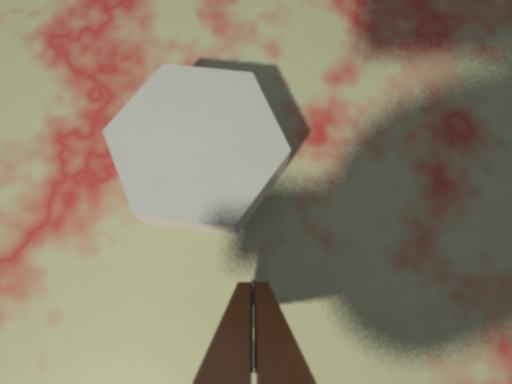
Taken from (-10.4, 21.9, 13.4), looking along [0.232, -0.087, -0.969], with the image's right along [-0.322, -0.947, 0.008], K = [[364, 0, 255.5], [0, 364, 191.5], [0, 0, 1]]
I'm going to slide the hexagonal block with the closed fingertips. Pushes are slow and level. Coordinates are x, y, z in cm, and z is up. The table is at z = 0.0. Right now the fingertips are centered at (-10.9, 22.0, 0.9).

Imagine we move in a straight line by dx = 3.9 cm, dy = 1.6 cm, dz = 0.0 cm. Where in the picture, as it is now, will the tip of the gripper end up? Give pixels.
(173, 206)

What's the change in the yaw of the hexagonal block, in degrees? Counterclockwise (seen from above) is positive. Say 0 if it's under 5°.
-16

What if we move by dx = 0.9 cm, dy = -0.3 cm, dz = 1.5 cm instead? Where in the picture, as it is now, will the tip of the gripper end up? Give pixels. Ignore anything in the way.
(252, 267)
